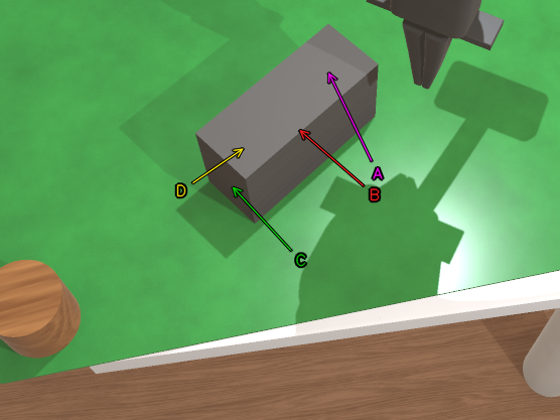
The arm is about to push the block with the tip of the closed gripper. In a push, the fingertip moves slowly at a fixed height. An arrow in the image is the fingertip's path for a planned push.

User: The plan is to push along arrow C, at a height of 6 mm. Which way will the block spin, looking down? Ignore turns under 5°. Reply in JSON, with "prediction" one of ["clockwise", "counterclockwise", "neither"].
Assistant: {"prediction": "clockwise"}
